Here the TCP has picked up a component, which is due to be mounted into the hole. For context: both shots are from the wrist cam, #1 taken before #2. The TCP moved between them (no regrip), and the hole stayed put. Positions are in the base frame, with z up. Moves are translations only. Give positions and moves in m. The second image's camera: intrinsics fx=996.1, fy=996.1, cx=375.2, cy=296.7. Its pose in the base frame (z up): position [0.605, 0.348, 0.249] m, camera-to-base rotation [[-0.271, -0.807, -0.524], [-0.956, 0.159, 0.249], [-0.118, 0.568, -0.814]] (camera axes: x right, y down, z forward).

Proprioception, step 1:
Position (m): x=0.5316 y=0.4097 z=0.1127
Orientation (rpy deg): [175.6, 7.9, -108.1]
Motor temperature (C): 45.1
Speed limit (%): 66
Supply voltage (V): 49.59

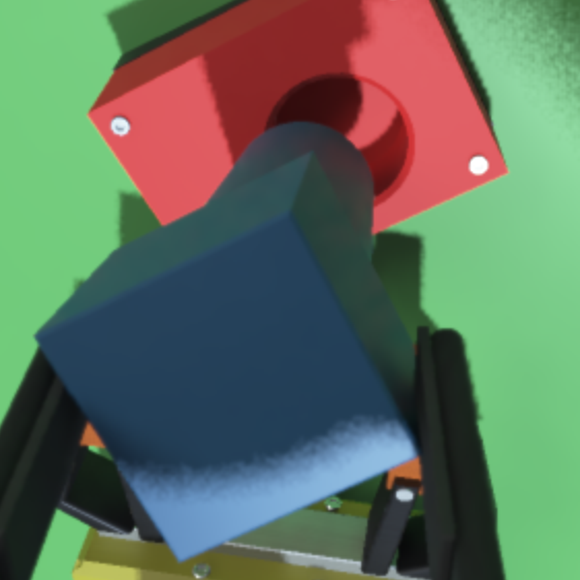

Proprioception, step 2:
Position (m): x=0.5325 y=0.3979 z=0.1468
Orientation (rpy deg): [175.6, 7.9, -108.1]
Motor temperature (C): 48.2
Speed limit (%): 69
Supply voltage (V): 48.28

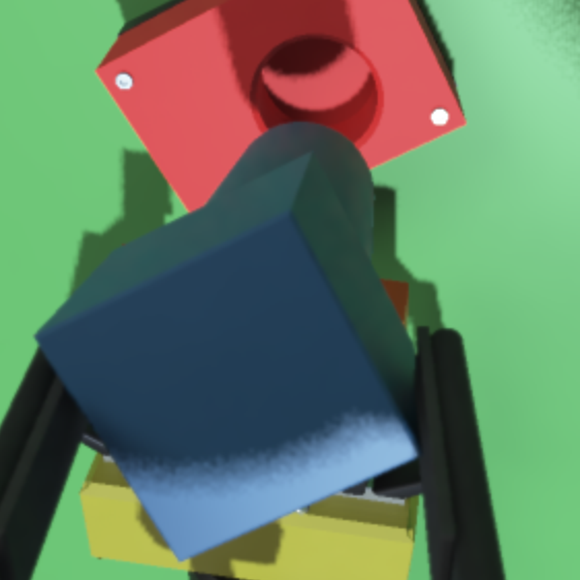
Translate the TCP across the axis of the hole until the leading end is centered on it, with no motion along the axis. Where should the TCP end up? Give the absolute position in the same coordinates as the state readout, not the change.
x=0.5360 y=0.3949 z=0.1462
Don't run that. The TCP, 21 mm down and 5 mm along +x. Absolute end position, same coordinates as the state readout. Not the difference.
x=0.5375 y=0.3979 z=0.1258
